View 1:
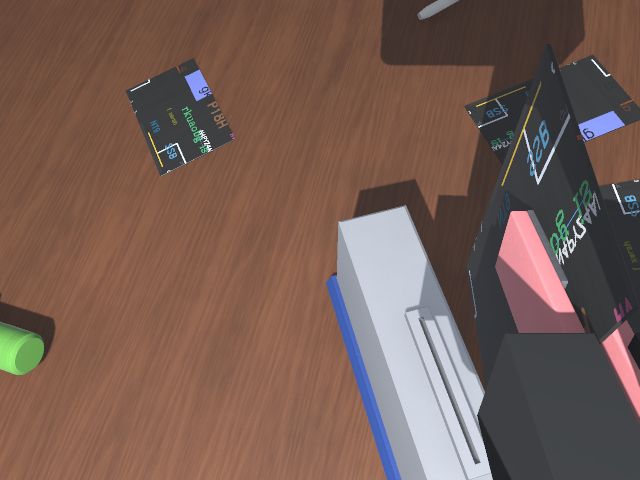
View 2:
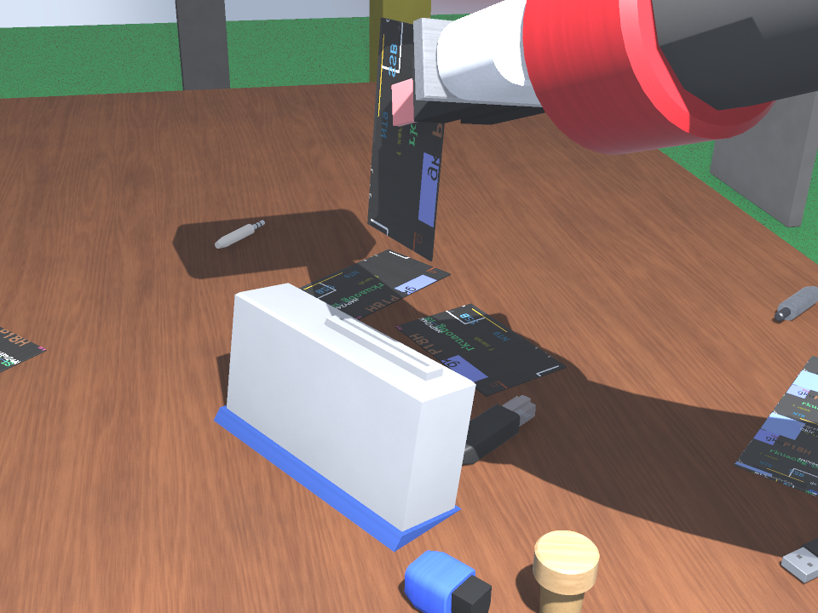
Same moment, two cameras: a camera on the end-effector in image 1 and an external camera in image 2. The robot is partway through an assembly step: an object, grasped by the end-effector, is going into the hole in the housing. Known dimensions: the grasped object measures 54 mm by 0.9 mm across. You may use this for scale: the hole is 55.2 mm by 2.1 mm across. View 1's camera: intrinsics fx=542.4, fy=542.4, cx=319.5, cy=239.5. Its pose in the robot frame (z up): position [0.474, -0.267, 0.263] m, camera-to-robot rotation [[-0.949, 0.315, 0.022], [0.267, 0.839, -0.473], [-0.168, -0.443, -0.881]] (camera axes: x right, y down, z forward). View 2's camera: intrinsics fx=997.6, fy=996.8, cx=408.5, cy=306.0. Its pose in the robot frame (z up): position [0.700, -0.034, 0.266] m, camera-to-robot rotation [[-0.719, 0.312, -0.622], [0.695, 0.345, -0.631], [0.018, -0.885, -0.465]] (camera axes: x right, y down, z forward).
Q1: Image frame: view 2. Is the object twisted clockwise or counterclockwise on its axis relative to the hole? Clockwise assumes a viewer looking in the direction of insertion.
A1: Clockwise
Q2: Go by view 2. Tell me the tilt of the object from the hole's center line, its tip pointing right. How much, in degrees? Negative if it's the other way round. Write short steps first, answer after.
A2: Tip at (398, 241)
50 mm back along its center line: (407, 119)
If it were straight, that would be at (414, 120)
The difference has a component of 7.1 px left
At about 2.56 px/mm, that's 7.1 / 2.56 = 2.8 mm
Its back end leans asin(2.8 / 50) = 3° that way, so its tip points right
=> +3
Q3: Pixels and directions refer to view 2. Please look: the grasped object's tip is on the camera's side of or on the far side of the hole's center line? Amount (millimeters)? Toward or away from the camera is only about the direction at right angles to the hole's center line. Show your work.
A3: View 2: tip at (398, 241), hole at (382, 341)
View 1: tip at (480, 345), hole at (447, 385)
Let g be the gap along the axis, d the offset away from view 2's camera, and s the offset to the right in view 2
s ≈ 0.9 mm
In view 2 it looks 41.1 mm out along the axis: 0.92 g + 0.4 d = 41.1
In view 1 it looks 15.4 mm out along the axis: 0.32 g + 0.93 d + 0.17 s = 15.4
Solving: g = 44.2 mm, d = 1.2 mm
=> 1.2 mm to the far side
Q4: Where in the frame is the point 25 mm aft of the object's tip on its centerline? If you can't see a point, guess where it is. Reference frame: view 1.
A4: (499, 310)
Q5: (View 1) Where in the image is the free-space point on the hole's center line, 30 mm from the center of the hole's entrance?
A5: (465, 361)
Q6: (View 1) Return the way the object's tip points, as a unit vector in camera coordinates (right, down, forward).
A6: [0.05, 0.52, 0.85]
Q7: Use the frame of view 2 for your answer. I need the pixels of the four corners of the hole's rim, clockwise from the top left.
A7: (338, 318), (342, 317), (430, 365), (426, 366)
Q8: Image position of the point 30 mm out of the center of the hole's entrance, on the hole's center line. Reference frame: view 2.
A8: (391, 274)
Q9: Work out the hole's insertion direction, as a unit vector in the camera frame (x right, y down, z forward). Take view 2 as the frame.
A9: [-0.13, 0.92, 0.36]
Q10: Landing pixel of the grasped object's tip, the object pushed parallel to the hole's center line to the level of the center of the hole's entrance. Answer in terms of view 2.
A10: (384, 340)
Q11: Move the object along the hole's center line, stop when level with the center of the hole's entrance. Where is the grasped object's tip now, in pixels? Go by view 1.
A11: (451, 383)
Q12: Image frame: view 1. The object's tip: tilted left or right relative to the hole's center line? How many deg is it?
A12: 2° right
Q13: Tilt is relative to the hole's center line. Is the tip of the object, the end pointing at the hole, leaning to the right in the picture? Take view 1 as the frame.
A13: Yes
